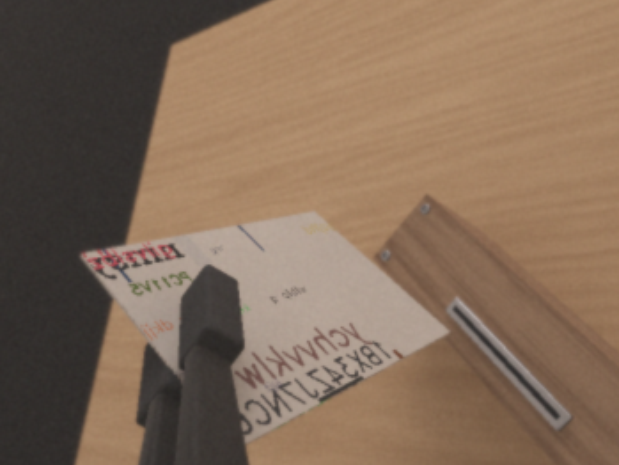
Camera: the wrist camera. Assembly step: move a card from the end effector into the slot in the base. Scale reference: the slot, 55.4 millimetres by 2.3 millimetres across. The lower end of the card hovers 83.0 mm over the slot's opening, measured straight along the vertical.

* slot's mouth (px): (501, 358)
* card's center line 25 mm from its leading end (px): (328, 284)
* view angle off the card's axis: 33°
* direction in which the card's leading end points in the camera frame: [0.64, -0.03, 0.77]
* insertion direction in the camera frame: [0.67, 0.40, 0.63]
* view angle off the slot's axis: 27°
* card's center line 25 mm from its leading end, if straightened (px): (324, 241)
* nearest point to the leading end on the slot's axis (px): (370, 299)
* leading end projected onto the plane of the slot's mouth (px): (506, 333)

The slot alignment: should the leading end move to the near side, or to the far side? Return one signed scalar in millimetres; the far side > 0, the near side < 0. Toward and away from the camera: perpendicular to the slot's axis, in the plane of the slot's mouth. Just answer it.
-2

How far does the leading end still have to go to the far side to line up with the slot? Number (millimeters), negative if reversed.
-2

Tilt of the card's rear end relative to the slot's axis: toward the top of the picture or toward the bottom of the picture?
down

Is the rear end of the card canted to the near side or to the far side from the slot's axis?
near side

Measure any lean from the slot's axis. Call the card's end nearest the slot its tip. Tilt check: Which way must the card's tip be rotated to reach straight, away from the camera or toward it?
The tip must be rotated 13° toward the camera.

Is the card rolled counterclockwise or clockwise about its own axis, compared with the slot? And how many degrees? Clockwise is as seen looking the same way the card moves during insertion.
0°
